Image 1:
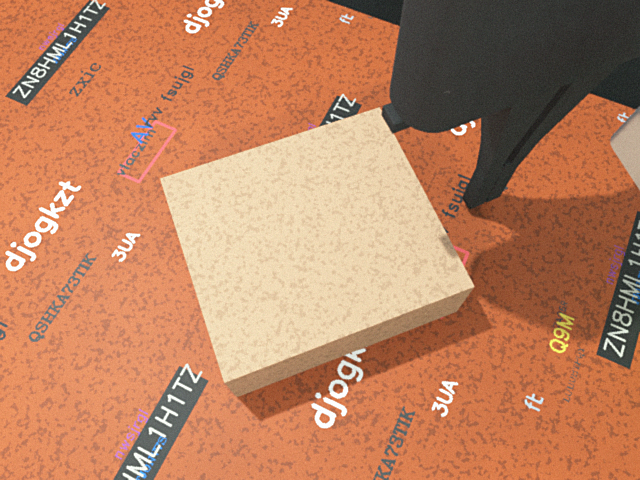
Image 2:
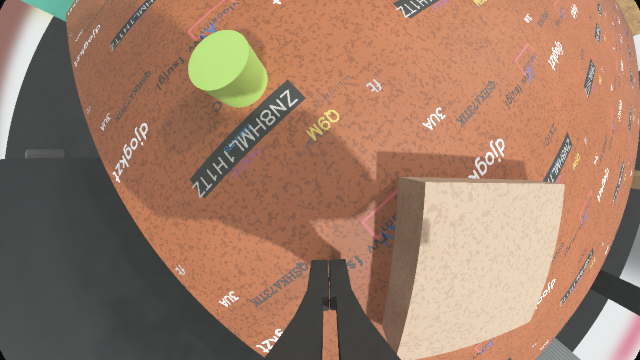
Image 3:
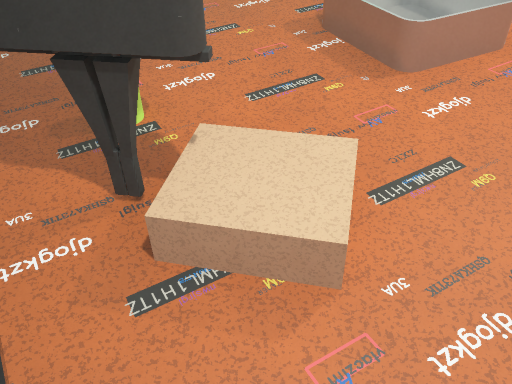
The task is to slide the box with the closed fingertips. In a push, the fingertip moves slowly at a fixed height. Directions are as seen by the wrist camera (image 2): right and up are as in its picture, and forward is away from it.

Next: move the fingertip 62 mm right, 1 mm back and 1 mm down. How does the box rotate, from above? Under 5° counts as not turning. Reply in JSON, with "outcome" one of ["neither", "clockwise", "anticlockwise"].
{"outcome": "neither"}

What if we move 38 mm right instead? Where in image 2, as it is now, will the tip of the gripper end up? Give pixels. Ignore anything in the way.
(395, 262)

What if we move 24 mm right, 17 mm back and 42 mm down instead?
(372, 342)

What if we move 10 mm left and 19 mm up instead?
(310, 233)
